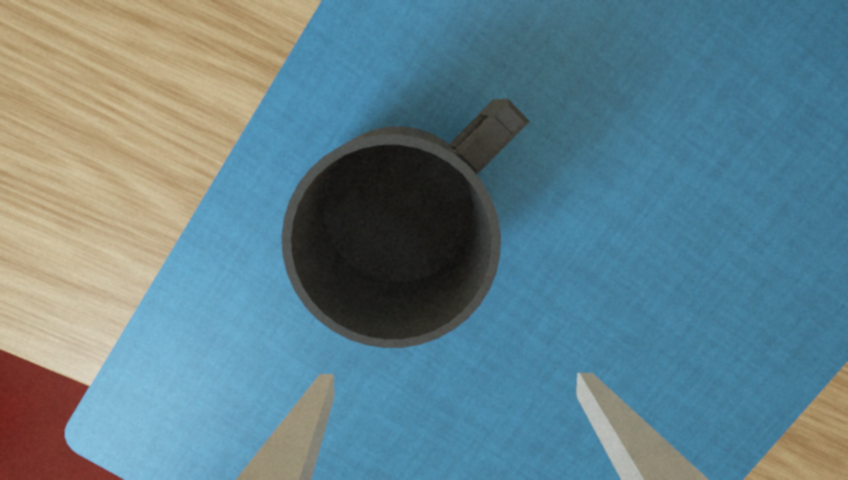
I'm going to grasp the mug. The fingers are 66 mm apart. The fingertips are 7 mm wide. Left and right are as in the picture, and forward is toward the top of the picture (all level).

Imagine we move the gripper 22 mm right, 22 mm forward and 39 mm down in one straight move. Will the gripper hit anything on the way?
No.
